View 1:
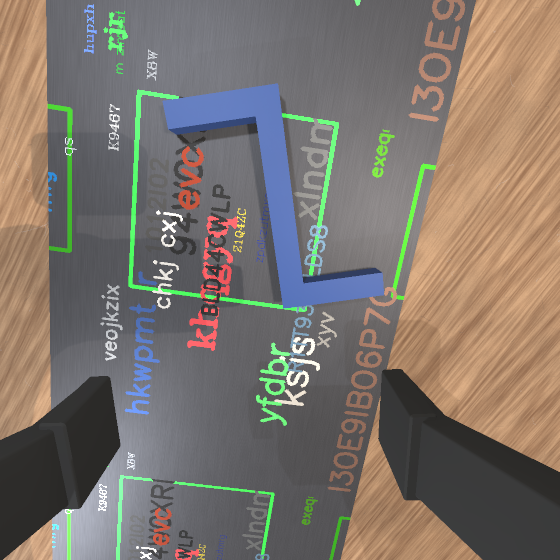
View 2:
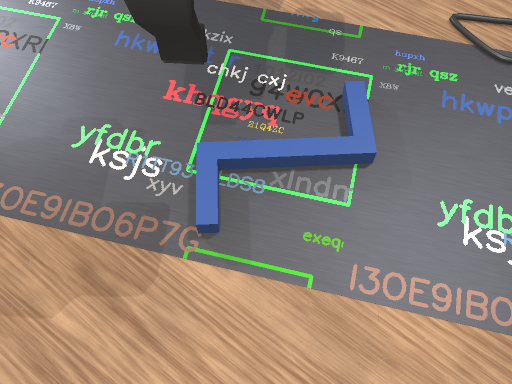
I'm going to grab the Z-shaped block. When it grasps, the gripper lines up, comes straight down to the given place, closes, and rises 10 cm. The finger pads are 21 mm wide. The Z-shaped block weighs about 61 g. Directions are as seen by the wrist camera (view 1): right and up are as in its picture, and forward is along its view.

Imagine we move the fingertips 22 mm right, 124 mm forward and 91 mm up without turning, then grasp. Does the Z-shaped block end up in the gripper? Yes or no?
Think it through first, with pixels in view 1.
Open fingertips: (240, 204) and (357, 201)
Their height above the table: 7 mm
Way in: clear.
The fingers overlap it by 10 mm from their tips.
Width at the pads: 16 mm
Once gripped, the pads press on it head-on.
Weight: about 61 g
Center of mass: (280, 204), 1 mm horizontally from the middle of where it's gripped
The pads can hold that.
Answer: Yes

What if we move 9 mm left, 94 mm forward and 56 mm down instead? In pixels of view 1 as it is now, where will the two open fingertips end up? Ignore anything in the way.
(179, 443) and (314, 440)

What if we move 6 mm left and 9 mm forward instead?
(109, 401) and (351, 395)

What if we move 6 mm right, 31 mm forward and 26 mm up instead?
(170, 315) and (371, 310)

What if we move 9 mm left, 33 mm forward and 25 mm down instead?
(135, 441) and (332, 436)

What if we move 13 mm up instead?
(116, 369) and (379, 363)

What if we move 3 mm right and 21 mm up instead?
(124, 342) and (387, 335)

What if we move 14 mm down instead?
(116, 457) and (379, 451)
